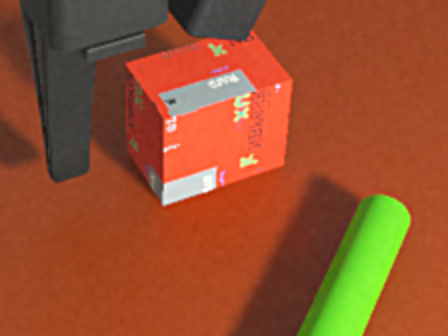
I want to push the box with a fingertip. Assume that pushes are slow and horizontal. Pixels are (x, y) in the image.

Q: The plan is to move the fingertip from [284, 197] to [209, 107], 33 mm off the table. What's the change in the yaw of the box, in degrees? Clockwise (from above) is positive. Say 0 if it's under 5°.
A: 0
